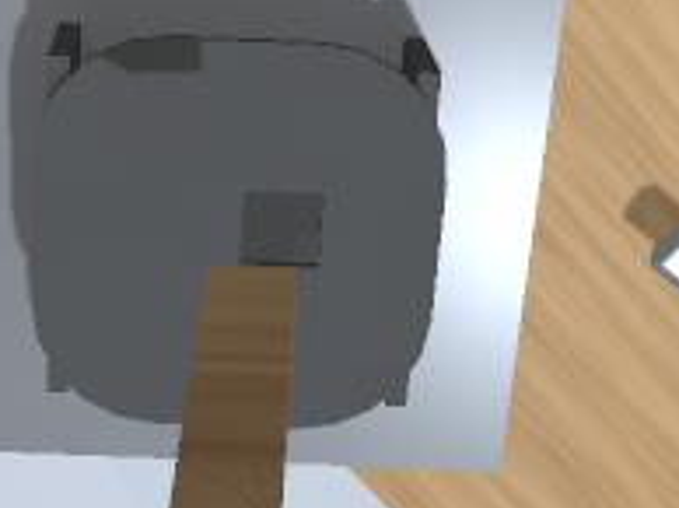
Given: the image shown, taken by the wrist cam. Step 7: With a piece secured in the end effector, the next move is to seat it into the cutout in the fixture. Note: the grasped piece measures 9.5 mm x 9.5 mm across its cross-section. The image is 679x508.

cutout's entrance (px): (281, 229)
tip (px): (251, 302)
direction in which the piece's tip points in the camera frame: [0.09, -0.59, 0.80]
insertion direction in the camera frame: [0.00, -0.42, 0.91]
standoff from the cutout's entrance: 45.0 mm
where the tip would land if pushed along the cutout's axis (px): (244, 164)
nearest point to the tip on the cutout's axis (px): (297, 379)
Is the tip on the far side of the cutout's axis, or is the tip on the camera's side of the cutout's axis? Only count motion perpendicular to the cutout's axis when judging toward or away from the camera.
camera's side
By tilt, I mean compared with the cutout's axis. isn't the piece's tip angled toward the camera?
yes
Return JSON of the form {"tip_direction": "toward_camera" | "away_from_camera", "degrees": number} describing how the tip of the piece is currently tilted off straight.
{"tip_direction": "toward_camera", "degrees": 11}
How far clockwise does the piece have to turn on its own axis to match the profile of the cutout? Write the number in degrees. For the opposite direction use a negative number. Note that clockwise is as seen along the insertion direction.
3
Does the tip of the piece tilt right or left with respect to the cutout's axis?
right
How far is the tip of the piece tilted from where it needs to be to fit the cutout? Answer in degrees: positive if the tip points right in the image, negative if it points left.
+6°
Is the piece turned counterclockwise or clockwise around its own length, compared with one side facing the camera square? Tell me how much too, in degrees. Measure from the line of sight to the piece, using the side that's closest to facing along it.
counterclockwise, 5°
